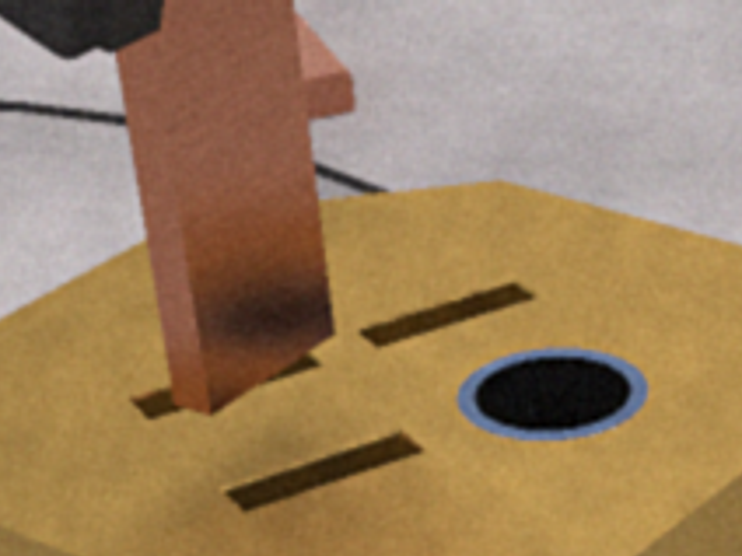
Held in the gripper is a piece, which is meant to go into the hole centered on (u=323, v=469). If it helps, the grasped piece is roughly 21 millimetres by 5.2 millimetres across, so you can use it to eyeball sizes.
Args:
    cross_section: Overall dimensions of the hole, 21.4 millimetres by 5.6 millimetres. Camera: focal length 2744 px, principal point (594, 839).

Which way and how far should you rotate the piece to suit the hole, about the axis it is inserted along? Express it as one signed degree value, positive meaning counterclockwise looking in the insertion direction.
-24°

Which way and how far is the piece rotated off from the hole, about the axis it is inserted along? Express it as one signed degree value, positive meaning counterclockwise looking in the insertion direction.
+24°

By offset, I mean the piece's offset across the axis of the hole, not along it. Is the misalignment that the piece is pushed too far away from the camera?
Yes

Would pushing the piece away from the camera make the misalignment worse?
Yes

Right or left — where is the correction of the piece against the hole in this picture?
Right
